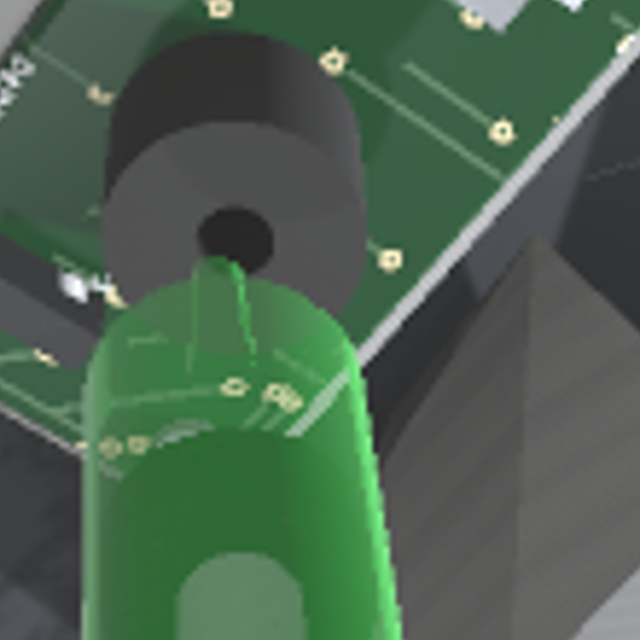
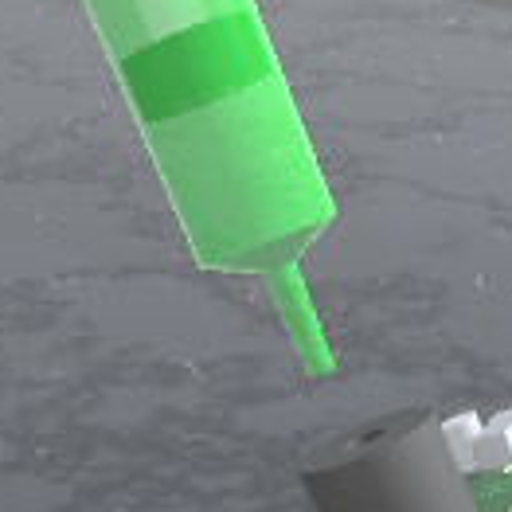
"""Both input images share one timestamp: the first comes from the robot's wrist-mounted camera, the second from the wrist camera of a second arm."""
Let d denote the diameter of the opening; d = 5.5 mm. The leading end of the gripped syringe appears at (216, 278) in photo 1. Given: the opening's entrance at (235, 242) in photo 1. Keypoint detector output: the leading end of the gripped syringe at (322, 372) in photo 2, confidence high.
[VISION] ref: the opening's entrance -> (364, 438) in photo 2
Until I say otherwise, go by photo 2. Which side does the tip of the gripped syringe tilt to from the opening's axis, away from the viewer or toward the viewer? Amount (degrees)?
toward, 3°
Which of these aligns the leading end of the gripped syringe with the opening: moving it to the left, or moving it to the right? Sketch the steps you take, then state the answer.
Tip at (322, 372), opening at (364, 438)
Gap along the axis ≈ 8.7 mm
Pushed straight in, it lands at (352, 440)
Its miss has a component of 11.7 px to the left
Scale that way ≈ 8.15 px/mm
Offset = 11.7 / 8.15 = 1.4 mm
Final answer: right
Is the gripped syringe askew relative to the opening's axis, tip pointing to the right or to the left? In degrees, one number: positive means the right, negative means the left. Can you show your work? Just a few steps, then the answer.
Tip at (322, 372)
30 mm back along its center line: (214, 110)
If it were straight, that would be at (205, 113)
The difference has a component of 8.9 px to the right
At about 8.99 px/mm, that's 8.9 / 8.99 = 1.0 mm
Its tail end leans asin(1.0 / 30) = 2° that way, so its tip points to the left
Final answer: -2
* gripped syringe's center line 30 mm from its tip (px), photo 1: (234, 529)
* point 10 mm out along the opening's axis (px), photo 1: (235, 318)
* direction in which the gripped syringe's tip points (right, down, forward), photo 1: [-0.11, -0.60, 0.79]
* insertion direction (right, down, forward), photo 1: [-0.07, -0.64, 0.77]
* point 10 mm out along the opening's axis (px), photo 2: (329, 359)
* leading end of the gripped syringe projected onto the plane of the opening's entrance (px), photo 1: (216, 213)
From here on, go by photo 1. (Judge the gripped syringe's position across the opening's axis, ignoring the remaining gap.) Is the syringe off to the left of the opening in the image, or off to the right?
It's off to the left.
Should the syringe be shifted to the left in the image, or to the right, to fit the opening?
It should be shifted to the right.
